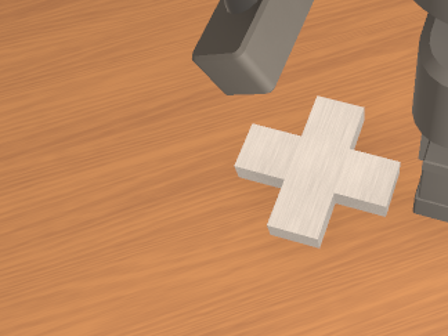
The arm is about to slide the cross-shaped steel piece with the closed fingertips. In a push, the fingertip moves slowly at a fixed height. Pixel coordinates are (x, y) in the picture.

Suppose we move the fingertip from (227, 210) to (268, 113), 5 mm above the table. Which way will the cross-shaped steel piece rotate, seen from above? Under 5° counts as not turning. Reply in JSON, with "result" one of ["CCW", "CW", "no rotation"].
{"result": "CW"}
